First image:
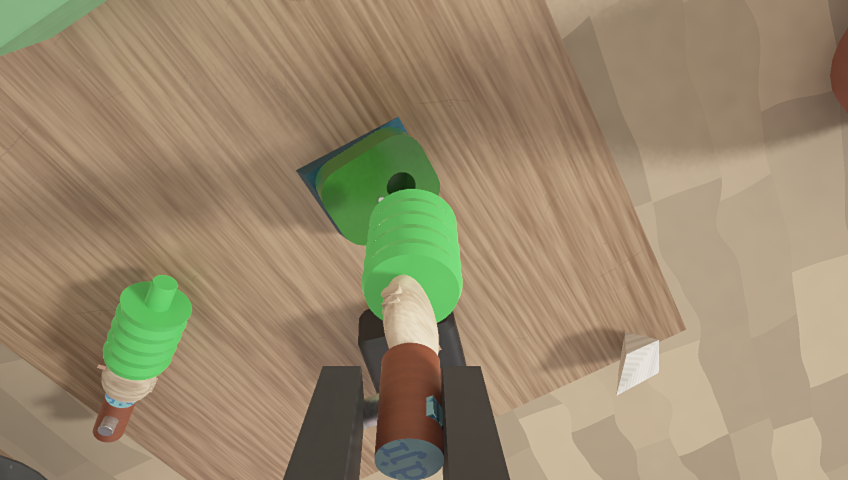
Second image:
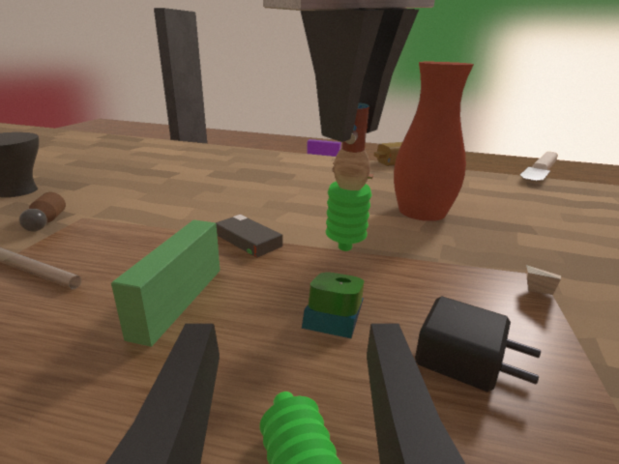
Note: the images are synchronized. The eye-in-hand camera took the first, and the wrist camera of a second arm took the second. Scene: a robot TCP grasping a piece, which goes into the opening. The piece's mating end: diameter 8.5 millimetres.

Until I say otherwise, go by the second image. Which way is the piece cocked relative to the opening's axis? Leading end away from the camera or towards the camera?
away
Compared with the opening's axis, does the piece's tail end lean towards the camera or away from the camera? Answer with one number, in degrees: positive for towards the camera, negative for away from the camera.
+21
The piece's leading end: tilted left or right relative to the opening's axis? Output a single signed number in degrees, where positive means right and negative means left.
+1
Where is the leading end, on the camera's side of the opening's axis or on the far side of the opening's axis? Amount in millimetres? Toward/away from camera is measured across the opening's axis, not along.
camera's side, 2.0 mm
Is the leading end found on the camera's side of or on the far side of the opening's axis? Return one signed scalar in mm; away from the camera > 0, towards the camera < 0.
-2.0
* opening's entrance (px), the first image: (401, 186)
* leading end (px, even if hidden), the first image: (413, 208)
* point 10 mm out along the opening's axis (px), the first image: (410, 196)
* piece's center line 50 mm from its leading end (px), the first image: (411, 327)
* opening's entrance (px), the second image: (343, 280)
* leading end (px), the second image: (345, 247)
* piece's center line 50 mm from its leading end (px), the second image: (351, 167)
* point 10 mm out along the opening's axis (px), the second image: (345, 264)
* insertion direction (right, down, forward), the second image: [-0.10, 0.98, 0.19]
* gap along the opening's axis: 20.7 mm
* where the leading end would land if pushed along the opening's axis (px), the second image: (341, 280)
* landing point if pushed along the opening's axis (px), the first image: (394, 188)
